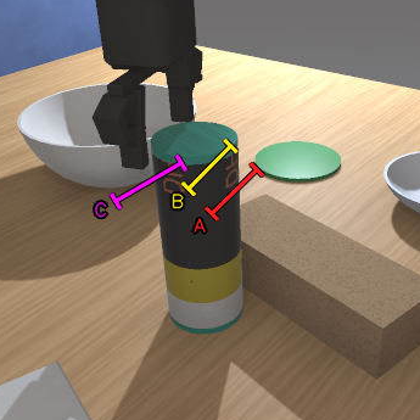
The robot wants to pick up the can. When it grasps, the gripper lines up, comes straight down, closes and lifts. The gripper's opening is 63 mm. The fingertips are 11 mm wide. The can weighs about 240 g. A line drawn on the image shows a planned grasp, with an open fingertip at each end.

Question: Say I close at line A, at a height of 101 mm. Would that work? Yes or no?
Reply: No
